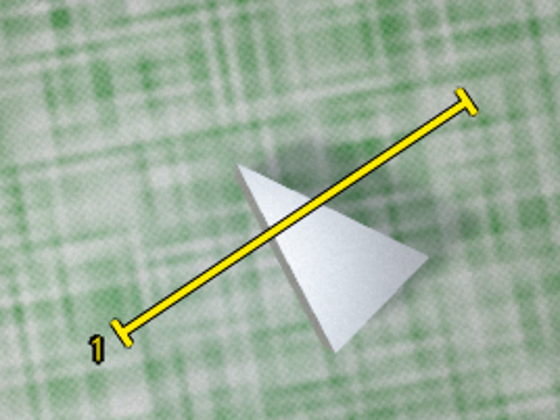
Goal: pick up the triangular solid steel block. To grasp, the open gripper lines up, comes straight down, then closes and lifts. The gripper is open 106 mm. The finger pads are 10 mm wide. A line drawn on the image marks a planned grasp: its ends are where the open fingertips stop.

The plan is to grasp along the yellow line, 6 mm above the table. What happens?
It's held firmly, and lifts cleanly.
